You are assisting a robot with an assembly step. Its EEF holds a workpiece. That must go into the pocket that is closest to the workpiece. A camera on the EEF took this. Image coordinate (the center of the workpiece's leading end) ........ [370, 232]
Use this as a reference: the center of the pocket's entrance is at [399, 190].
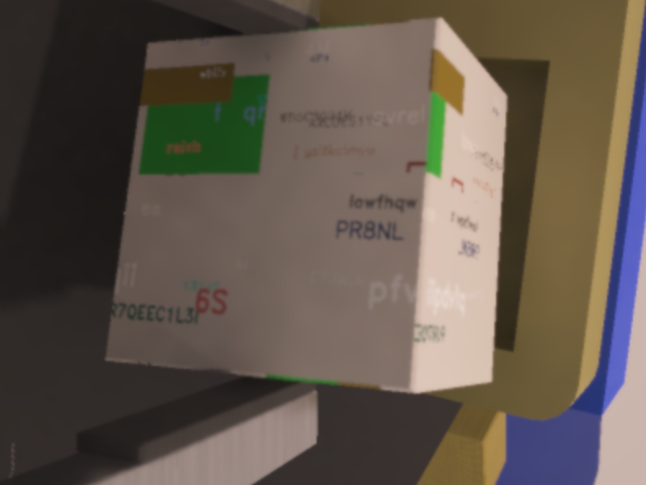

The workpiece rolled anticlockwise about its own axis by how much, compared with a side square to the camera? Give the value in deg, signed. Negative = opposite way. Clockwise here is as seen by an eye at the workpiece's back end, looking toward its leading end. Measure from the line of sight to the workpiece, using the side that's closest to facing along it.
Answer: 16
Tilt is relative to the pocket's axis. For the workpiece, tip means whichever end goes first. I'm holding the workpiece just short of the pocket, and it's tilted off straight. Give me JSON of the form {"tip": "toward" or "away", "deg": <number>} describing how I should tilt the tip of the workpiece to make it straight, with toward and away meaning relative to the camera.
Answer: {"tip": "toward", "deg": 2}
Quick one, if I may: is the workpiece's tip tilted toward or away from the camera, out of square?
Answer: Away
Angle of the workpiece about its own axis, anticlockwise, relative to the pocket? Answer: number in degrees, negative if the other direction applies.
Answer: 7
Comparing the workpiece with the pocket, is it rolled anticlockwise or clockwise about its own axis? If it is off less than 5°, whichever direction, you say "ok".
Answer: Anticlockwise
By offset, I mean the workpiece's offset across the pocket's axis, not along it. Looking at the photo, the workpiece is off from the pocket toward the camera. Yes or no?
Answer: No
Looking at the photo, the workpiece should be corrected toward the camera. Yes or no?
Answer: Yes
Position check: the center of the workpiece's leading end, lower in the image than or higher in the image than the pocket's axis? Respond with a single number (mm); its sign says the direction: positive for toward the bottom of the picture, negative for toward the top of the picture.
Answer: 9
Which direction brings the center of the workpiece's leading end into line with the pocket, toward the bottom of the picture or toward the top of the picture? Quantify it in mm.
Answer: Up, 9 mm
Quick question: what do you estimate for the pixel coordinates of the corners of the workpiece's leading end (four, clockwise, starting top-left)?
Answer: [268, 107], [507, 97], [492, 381], [242, 357]
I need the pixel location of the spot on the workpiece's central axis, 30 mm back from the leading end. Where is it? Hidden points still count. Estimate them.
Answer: [295, 207]
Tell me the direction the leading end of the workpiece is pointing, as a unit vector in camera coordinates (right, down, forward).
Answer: [0.36, 0.18, 0.92]
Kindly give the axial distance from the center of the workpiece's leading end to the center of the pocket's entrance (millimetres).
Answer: 9 mm
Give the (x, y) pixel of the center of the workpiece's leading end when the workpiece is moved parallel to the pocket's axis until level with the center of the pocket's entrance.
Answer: [388, 230]
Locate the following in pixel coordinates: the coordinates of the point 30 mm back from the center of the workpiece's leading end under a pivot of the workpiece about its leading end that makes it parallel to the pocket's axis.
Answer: [289, 237]
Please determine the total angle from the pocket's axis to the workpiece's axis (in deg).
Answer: 10°
